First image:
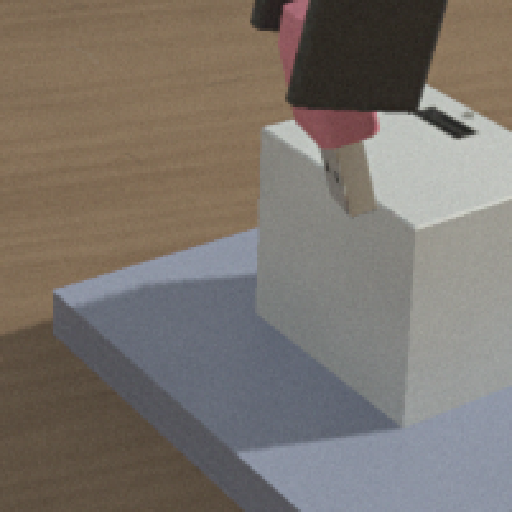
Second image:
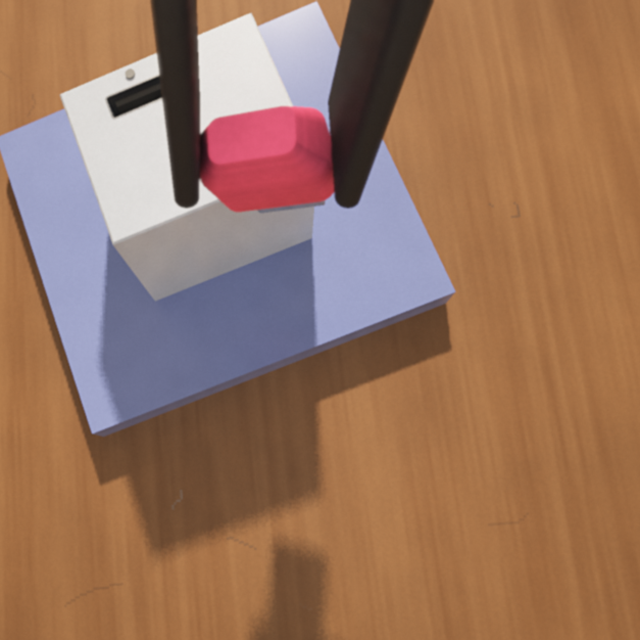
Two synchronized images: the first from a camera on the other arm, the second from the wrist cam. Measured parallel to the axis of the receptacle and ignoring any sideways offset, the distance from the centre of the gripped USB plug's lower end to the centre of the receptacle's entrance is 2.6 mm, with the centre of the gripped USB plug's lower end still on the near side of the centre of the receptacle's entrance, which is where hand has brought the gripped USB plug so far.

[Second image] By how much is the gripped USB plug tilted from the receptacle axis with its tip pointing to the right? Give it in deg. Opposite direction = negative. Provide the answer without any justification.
12
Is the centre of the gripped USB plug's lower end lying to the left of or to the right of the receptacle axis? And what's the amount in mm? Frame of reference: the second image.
23.4 mm right
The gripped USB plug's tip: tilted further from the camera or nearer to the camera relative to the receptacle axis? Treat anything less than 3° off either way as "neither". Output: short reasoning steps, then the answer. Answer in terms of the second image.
Tip at [291, 197]
30 mm back along its center line: [252, 138]
If it were straight, that would be at [290, 87]
The difference has a component of 34.0 px nearer to the camera
At about 6.9 px/mm, that's 34.0 / 6.9 = 4.9 mm
Its rear end leans asin(4.9 / 30) = 9° that way, so its tip points further from the camera
Final answer: further
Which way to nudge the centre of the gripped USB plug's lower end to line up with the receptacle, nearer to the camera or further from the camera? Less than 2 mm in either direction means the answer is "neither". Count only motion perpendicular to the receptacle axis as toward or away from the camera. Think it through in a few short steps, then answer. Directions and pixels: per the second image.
The second image: tip at [291, 197], receptacle at [138, 96]
The first image: tip at [353, 202], receptacle at [444, 122]
Let g be the gap along the axis, d the offset away from the second image's camera, and s the offset to the right in the second image
s ≈ 23.4 mm
In the second image it looks -24.6 mm out along the axis: 0.62 g + 0.78 d - 0.11 s = -24.6
In the first image it looks -12.8 mm out along the axis: 0.91 g + 0.23 d - 0.35 s = -12.8
Solving: g = 2.6 mm, d = -30.3 mm
Final answer: further
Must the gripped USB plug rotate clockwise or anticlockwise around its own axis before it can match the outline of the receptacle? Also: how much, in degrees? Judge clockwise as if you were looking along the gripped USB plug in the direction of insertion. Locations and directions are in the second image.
20° anticlockwise
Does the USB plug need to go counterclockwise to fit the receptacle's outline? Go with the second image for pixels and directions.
Yes
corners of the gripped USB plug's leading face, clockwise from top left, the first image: [329, 195], [357, 186], [379, 210], [350, 218]
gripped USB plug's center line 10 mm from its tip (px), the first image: [340, 140]
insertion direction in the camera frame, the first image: [-0.05, 0.93, 0.35]
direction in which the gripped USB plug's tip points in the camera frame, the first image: [0.20, 0.95, 0.25]
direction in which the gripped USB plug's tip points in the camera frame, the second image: [0.29, -0.05, 0.96]
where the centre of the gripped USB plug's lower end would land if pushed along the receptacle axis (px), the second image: [291, 203]
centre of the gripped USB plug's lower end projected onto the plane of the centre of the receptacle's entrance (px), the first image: [353, 217]
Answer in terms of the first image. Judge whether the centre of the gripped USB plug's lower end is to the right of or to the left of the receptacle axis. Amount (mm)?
13.7 mm left
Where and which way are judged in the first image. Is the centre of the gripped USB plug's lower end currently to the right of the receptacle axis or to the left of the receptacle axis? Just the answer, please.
left
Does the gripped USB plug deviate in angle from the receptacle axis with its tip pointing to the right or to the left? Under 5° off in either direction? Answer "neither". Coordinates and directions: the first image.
right
